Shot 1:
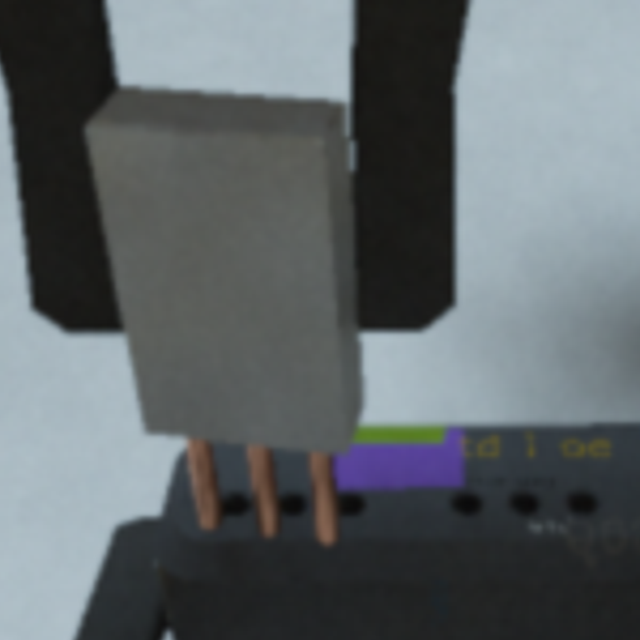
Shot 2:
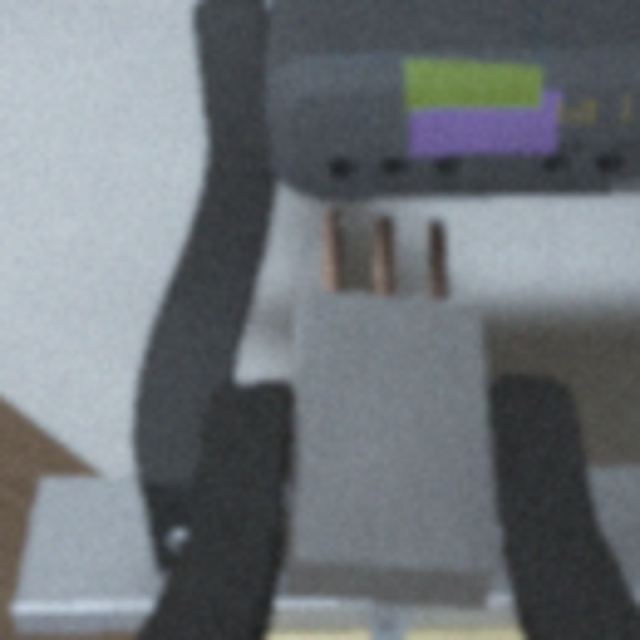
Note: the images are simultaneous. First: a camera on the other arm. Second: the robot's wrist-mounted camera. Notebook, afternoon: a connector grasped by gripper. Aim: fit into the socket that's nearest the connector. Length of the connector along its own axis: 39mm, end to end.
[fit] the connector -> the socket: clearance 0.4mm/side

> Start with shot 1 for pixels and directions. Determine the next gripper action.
Twist the connector 10° anticlockwise, as seen from its back end. Move the connector 2.2 mm to the right and 4.7 mm away from the viewer. Then slide it straight in.
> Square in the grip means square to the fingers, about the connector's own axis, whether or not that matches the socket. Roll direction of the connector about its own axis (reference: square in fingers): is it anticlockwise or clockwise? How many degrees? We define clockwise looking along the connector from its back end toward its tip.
clockwise, 10°
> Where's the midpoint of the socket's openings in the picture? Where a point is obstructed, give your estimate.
[293, 503]
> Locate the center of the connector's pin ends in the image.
[269, 527]
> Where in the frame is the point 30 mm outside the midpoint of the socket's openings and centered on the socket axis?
[260, 210]
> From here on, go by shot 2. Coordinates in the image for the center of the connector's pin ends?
[384, 220]
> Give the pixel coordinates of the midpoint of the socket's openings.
[396, 168]
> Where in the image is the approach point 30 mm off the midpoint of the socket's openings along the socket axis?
[404, 436]
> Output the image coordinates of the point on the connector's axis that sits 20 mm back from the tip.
[388, 391]
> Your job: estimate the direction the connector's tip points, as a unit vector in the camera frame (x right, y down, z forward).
[-0.01, -0.72, 0.70]
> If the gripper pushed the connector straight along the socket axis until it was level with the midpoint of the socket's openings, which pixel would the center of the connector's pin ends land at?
[384, 204]
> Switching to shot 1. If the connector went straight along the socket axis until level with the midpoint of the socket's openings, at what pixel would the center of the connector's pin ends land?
[271, 545]
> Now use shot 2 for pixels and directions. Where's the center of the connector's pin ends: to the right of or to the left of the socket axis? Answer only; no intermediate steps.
left
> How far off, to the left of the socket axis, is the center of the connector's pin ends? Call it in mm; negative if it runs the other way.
1.3
